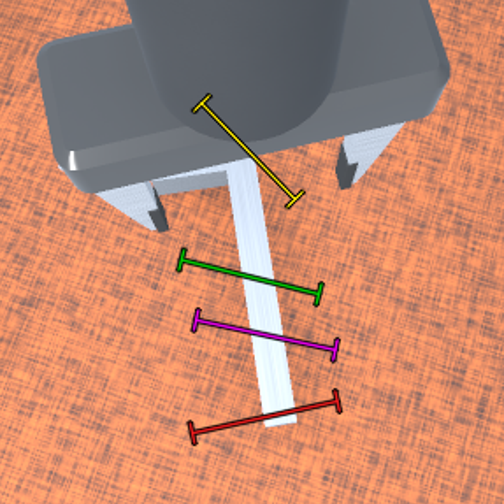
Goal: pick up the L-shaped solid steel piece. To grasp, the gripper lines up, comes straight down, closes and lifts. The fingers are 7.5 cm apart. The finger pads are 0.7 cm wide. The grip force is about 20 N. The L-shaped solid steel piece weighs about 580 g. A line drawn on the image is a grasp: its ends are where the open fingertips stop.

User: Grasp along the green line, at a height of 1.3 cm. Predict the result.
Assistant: It swings in the fingers, since they grip too far from its center of mass.
